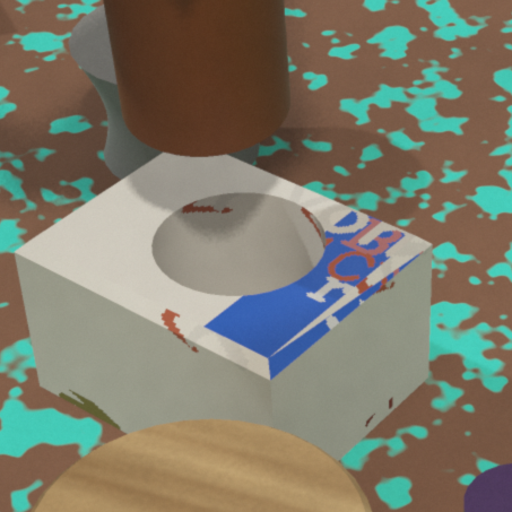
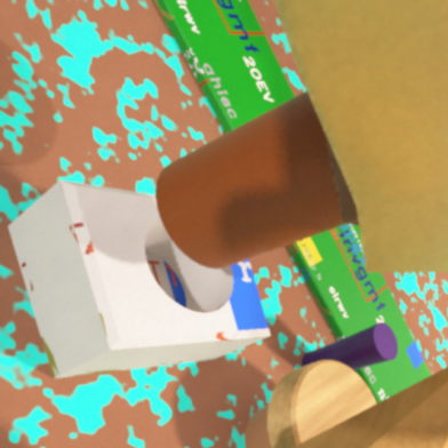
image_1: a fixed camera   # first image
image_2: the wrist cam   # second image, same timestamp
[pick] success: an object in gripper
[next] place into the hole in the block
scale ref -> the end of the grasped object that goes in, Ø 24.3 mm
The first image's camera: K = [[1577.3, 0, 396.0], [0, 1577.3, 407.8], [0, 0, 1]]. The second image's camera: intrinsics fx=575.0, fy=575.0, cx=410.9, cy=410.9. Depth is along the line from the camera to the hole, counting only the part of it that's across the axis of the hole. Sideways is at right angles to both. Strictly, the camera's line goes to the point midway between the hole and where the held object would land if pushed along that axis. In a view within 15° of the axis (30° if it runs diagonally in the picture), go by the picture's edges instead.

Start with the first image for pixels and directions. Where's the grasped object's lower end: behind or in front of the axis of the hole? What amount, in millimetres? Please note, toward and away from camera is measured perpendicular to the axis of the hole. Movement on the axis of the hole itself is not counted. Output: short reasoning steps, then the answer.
The first image: tip at (206, 103), hole at (239, 242)
The second image: tip at (203, 215), hole at (192, 264)
Let g be the gap along the axis, d the offset away from the first image's camera, and s the offset to the right in the first image
s ≈ -3.2 mm
In the first image it looks 20.2 mm out along the axis: 0.81 g + 0.59 d = 20.2
In the second image it looks -7.8 mm across the axis (down is positive): -0.95 d - 0.31 s = -7.8
Solving: g = 18.2 mm, d = 9.3 mm
So: behind, 9.3 mm
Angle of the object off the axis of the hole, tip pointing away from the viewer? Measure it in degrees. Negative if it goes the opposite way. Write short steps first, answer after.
If it were straight, the object would be seen about 59° from end-on
It's seen about 53° from end-on
Its tail end leans 59 - 53 = 6° toward the viewer, so its tip points away from the viewer
So: +6
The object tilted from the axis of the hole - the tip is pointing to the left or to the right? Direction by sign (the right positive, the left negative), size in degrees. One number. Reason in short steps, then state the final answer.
Tip at (206, 103)
10 mm back along its center line: (199, 45)
If it were straight, that would be at (201, 41)
The difference has a component of 1.9 px to the left
At about 7.19 px/mm, that's 1.9 / 7.19 = 0.3 mm
Its tail end leans asin(0.3 / 10) = 2° that way, so its tip points to the right
So: +2
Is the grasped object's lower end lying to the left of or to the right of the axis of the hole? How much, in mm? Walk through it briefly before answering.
Tip at (206, 103), hole at (239, 242)
Gap along the axis ≈ 18.2 mm
Pushed straight in, it lands at (215, 207)
Its miss has a component of 21.3 px to the left
Scale that way ≈ 6.7 px/mm
Offset = 21.3 / 6.7 = 3.2 mm
So: left, 3.2 mm
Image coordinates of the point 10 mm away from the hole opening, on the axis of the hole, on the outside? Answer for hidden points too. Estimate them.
(235, 185)
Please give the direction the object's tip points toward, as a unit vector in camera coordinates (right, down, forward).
[0.00, 0.67, 0.74]
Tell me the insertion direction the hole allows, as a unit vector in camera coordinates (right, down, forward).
[-0.01, 0.74, 0.67]
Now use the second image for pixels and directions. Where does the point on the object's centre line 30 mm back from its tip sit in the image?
(304, 171)
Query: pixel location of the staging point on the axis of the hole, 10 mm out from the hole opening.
(216, 250)
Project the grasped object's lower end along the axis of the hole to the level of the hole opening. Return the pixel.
(157, 244)
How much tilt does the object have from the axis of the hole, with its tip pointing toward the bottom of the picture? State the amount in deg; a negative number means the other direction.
-6
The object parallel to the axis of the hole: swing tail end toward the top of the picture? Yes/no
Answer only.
yes
